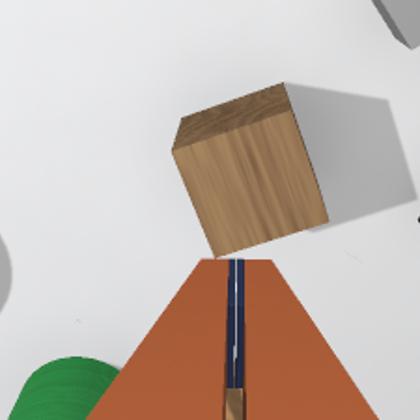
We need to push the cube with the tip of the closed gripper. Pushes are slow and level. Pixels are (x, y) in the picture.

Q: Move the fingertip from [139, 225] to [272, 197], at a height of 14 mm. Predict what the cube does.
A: It slides, and turns counterclockwise by about 55° (seen from above).
